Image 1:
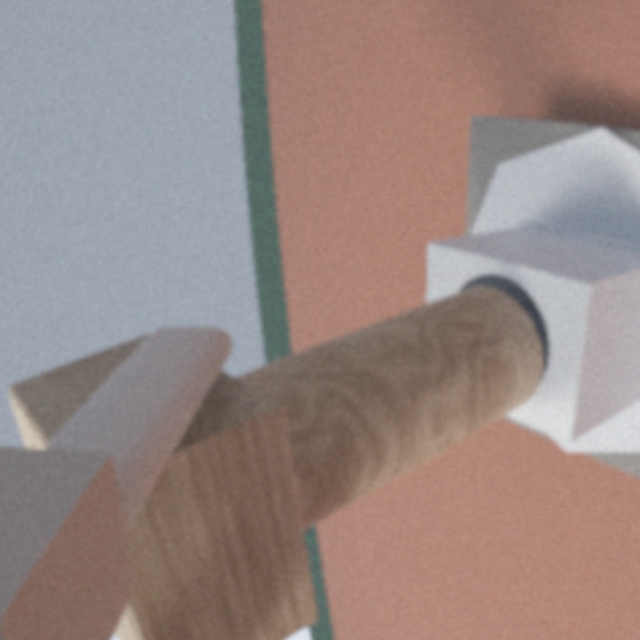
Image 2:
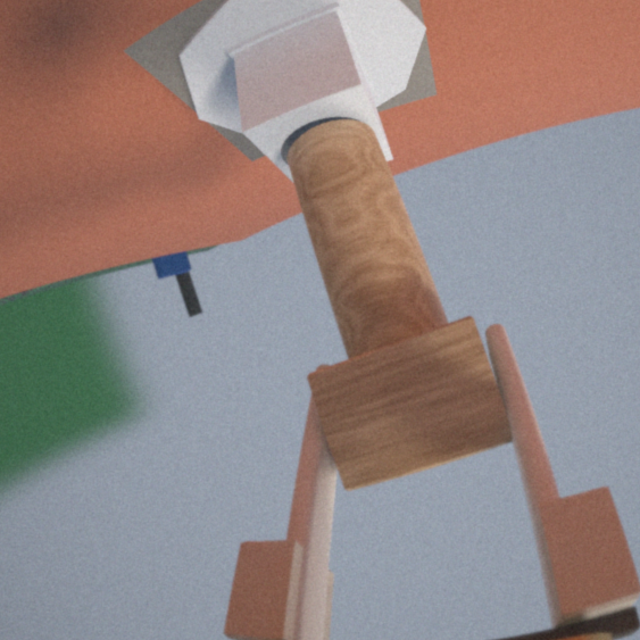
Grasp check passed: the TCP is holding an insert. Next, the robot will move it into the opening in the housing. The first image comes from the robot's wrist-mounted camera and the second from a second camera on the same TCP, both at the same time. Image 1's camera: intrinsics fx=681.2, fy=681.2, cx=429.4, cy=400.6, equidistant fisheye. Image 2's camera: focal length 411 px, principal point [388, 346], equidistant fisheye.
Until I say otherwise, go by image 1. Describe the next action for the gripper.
Tilt the insert's tail end 3° up in the image and 2° towards the camera, pivoting on its tip. Move the insert 2.5 mm up in the image. Then guide it straight in.
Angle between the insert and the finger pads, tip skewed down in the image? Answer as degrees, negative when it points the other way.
-6
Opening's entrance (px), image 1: [496, 338]
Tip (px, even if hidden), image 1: [493, 347]
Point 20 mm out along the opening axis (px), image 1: [454, 353]
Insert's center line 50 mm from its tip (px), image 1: [375, 403]
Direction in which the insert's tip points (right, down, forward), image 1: [0.70, -0.35, 0.62]
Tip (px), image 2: [331, 147]
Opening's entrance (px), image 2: [326, 145]
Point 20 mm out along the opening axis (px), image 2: [335, 181]
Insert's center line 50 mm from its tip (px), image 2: [364, 243]
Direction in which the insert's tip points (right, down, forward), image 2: [-0.32, -0.94, 0.10]
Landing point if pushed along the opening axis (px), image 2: [330, 142]
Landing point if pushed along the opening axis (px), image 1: [498, 345]
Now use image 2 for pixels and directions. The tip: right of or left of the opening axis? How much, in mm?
Right, 1.9 mm
